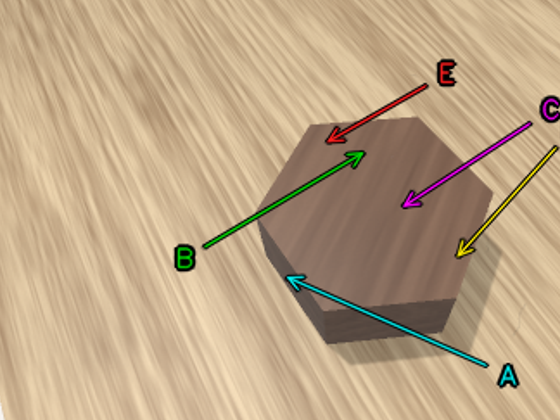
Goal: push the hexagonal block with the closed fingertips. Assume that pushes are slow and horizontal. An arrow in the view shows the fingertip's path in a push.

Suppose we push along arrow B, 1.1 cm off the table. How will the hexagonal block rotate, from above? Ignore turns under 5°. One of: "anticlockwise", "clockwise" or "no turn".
clockwise
